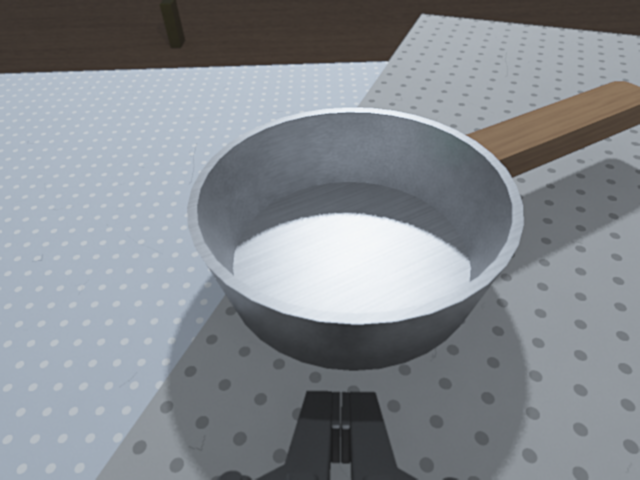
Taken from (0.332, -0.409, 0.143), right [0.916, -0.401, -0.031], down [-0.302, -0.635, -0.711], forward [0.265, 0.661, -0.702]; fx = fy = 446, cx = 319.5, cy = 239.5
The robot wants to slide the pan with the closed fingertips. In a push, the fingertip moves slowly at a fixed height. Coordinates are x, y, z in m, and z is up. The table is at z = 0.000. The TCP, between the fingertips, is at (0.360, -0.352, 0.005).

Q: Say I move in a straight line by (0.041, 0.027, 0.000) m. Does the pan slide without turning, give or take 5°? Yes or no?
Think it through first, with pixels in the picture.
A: The push goes from (340, 407) to (405, 301).
In the picture, it goes mostly up.
The center of mass is at (370, 227). Projected to the push's height, it's at (369, 242).
The push's line passes right of the center of mass.
Pushing up, right of the center of mass, turns it counterclockwise.
Answer: No

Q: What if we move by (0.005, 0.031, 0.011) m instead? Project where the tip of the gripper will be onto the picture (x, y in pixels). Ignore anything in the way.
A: (315, 308)
